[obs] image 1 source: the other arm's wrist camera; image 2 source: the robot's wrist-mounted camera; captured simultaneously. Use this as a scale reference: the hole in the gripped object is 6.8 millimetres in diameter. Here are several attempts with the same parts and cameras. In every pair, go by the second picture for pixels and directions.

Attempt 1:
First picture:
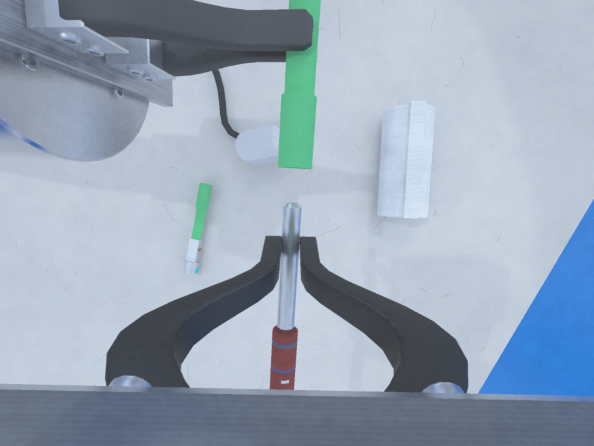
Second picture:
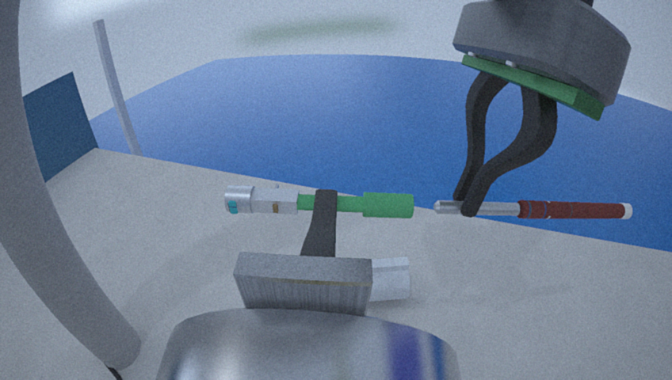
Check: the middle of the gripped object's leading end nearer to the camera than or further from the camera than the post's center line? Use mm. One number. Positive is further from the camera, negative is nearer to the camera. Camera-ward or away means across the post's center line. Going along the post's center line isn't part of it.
0.0
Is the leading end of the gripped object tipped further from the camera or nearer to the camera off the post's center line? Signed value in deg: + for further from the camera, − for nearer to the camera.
0
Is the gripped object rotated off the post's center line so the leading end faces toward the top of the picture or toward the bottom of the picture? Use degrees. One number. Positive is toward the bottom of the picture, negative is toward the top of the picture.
0

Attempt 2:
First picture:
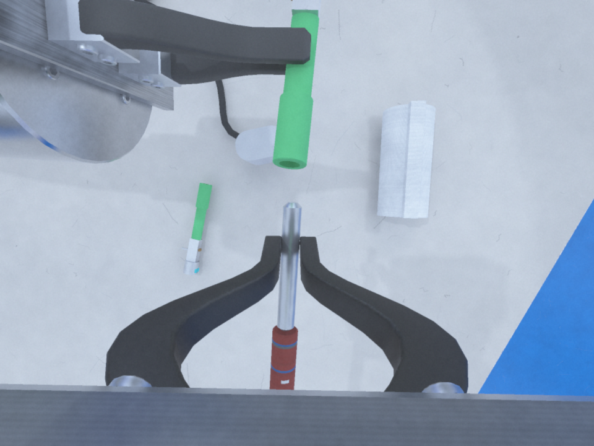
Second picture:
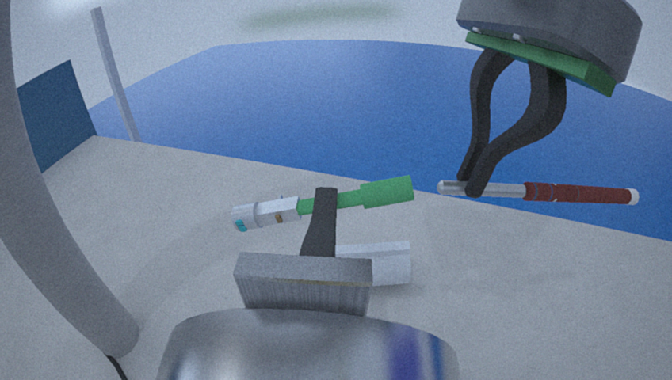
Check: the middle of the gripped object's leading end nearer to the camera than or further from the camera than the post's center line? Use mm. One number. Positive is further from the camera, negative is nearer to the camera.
-1.7
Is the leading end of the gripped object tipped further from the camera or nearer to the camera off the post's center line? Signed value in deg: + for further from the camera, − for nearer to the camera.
-11
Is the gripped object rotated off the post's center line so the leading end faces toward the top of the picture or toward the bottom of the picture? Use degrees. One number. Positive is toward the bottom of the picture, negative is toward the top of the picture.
-13

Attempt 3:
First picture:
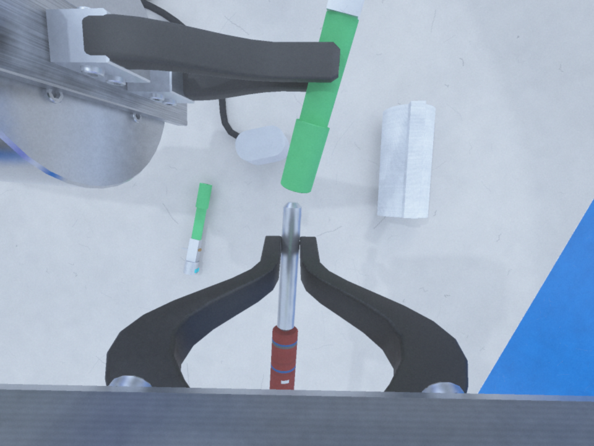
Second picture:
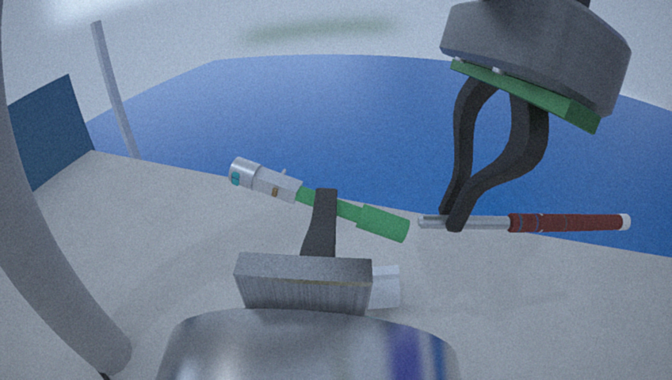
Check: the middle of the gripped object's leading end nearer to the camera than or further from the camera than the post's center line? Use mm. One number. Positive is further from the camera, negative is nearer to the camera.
+4.1
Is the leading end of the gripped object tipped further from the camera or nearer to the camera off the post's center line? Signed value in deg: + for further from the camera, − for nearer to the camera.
-1
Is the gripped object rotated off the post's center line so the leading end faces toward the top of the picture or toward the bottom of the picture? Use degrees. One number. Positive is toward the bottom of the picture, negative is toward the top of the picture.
+18

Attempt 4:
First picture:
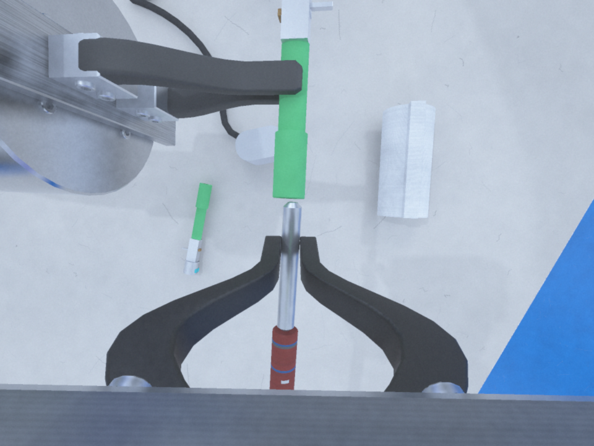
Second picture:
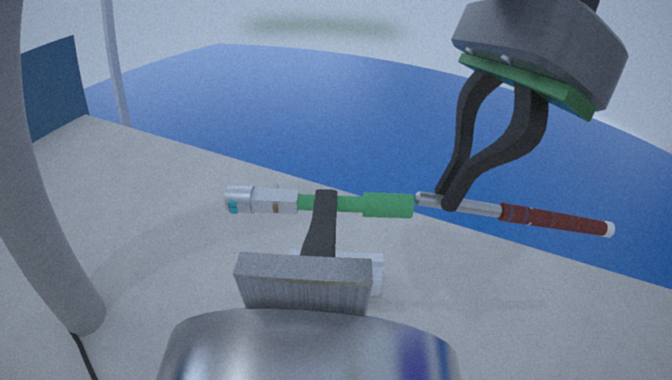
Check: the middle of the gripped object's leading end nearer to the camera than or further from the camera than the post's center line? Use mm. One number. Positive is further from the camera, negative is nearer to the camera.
+0.5
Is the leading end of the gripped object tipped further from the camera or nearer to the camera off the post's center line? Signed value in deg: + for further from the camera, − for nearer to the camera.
-3
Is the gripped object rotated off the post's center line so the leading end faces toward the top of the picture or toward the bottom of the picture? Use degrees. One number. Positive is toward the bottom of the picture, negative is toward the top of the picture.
-7
